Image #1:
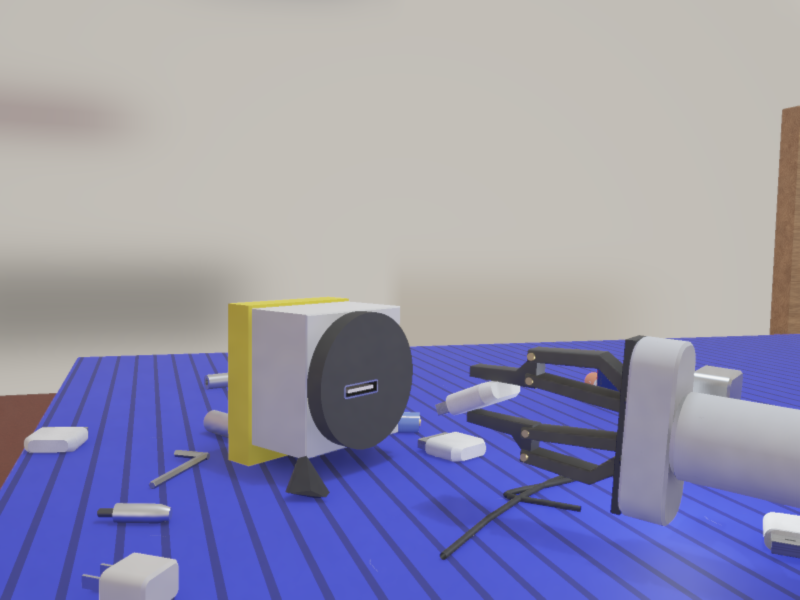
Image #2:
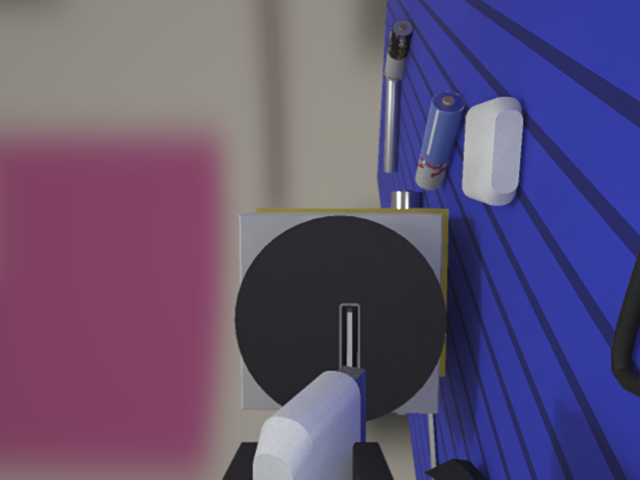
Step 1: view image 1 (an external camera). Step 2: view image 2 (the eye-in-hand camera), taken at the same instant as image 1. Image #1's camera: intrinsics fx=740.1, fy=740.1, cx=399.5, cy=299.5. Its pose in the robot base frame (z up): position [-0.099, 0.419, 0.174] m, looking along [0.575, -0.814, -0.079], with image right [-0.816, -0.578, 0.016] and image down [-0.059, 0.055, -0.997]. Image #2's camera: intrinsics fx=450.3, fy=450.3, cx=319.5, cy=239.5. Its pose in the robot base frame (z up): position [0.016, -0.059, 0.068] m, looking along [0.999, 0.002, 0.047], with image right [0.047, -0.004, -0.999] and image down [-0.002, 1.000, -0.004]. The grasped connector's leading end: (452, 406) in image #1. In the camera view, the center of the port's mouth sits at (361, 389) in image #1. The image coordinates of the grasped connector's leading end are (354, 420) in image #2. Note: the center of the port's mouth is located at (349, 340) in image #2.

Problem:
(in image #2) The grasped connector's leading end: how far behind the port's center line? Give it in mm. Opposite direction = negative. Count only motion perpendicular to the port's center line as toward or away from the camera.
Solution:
0.0

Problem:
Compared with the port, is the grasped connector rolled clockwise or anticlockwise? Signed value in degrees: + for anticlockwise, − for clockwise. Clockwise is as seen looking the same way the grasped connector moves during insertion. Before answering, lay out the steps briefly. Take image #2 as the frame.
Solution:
Across its leading end, its midline runs from (343, 418) to (366, 423)
Matched to the port, that would run from (343, 418) to (366, 423)
So it's rolled about 0°
Final answer: 0

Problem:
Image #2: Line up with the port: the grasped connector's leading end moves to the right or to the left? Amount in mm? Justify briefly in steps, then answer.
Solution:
Leading end at (354, 420), port at (349, 340)
Gap along the axis ≈ 82.6 mm
Pushed straight in, it lands at (349, 340)
Its miss has a component of 0.0 px to the right
Scale that way ≈ 2.05 px/mm
Offset = 0.0 / 2.05 = 0.0 mm
Final answer: 0.0 mm

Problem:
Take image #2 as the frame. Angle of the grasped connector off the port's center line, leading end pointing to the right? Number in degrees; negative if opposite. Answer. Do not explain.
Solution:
24
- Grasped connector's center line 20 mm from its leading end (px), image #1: (474, 398)
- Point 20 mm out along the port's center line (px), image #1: (382, 392)
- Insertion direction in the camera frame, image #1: [-0.77, -0.06, 0.63]
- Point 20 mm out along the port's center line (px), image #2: (350, 354)
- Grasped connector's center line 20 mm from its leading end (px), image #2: (326, 455)
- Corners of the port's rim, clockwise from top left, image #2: (341, 305), (358, 305), (357, 375), (341, 375)
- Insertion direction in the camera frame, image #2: [0.05, -0.07, 1.00]
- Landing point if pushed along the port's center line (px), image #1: (361, 389)
